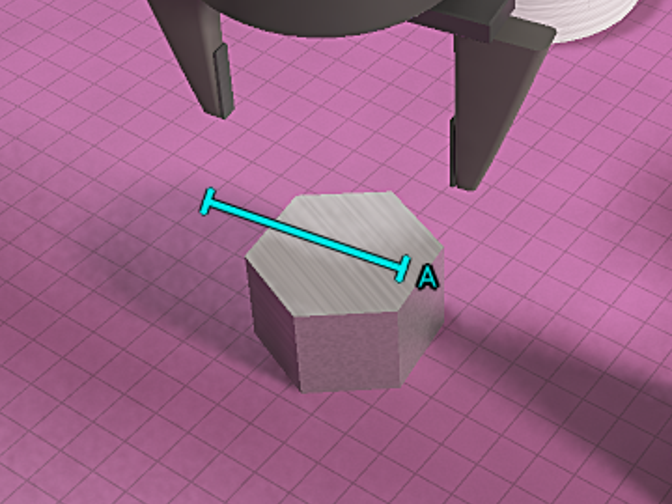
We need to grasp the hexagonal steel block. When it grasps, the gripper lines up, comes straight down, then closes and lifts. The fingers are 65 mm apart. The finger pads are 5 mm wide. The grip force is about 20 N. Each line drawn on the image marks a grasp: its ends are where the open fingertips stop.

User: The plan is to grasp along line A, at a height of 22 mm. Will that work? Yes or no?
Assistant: No
